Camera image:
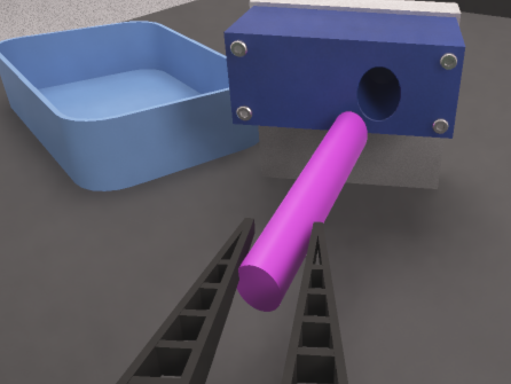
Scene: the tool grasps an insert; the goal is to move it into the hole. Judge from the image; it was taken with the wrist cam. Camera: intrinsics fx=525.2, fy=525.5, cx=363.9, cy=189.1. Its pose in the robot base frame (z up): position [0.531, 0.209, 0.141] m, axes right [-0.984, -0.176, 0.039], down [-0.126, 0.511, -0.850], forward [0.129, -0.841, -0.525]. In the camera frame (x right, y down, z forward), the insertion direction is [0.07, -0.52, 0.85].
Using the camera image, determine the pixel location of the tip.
[350, 132]
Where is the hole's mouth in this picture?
[378, 94]
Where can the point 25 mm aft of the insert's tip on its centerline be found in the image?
[329, 168]
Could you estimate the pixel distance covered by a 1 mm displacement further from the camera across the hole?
2.5
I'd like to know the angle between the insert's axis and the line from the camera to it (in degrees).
37°
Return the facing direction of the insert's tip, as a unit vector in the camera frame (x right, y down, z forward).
[0.29, -0.60, 0.75]
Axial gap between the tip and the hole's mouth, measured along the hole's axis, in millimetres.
3.1 mm
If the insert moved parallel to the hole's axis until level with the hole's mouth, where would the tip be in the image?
[351, 129]
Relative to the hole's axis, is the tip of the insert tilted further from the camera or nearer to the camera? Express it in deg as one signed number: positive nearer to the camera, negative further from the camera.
9
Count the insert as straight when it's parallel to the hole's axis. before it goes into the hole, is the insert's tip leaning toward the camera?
yes
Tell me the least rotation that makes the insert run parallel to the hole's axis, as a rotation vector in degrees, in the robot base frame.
[7, 1, 12]
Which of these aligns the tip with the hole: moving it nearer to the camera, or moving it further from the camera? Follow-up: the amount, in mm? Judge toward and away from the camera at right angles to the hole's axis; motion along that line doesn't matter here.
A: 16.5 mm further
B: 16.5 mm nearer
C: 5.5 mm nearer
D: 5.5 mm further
B
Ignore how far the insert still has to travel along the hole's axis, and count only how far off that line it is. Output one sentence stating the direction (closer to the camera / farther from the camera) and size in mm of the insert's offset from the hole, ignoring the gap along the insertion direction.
The insert is 16.5 mm farther from the camera.
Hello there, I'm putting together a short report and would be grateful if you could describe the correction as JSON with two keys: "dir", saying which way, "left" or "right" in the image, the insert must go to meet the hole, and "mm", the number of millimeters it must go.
{"dir": "right", "mm": 8.2}
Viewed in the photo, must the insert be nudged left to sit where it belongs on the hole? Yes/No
No
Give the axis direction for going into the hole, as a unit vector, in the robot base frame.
[0.11, -0.99, 0.00]
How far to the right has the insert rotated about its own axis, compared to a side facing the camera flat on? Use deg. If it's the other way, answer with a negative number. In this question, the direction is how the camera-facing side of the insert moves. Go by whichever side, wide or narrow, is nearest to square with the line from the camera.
-25
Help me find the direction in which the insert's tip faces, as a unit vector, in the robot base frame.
[-0.11, -0.99, 0.13]
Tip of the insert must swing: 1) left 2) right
1
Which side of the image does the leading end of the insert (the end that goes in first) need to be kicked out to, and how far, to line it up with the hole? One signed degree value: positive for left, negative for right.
11°
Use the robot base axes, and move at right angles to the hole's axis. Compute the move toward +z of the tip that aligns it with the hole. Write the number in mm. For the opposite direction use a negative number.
15.4
